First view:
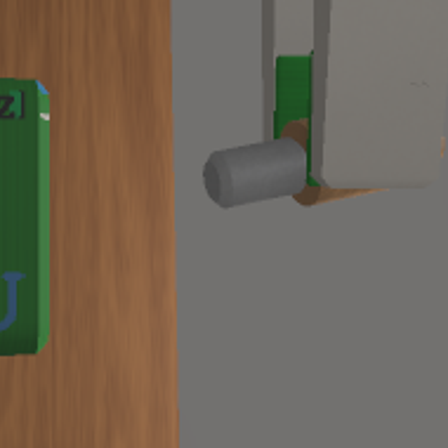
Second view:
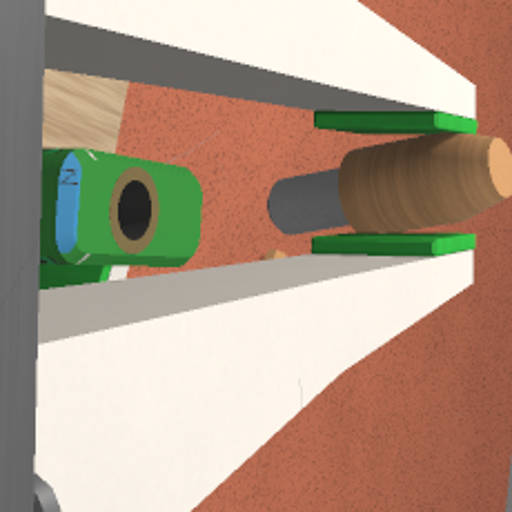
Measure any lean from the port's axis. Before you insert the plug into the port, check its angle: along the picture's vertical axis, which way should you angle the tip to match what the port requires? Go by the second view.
Up
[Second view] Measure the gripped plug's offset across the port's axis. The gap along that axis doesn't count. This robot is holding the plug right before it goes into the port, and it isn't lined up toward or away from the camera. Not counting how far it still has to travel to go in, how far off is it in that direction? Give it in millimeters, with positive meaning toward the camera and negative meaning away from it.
+2.4 mm
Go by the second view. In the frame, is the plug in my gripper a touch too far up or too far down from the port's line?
up
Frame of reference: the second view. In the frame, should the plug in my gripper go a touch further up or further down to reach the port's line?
down
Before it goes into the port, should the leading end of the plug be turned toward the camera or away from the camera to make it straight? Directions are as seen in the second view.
toward
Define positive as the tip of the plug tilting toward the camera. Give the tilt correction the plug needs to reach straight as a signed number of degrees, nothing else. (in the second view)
11
